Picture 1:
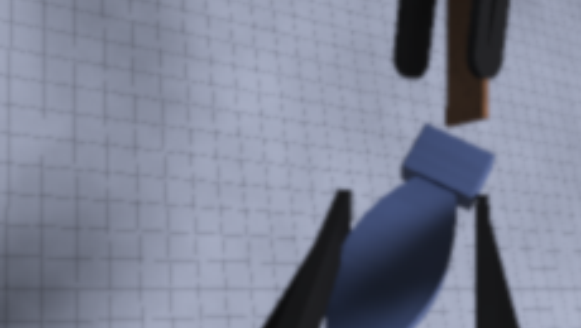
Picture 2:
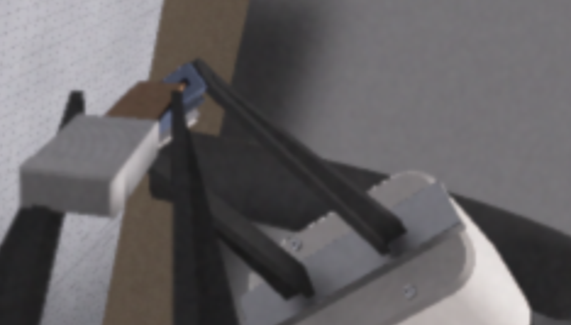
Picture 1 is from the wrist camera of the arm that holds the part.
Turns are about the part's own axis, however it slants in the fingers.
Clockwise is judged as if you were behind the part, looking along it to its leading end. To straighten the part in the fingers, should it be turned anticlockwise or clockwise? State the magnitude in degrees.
3.3° anticlockwise
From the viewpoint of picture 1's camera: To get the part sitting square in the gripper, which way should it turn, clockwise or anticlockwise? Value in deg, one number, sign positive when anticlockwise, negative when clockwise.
3.3
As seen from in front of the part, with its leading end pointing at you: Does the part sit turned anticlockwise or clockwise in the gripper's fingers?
Anticlockwise
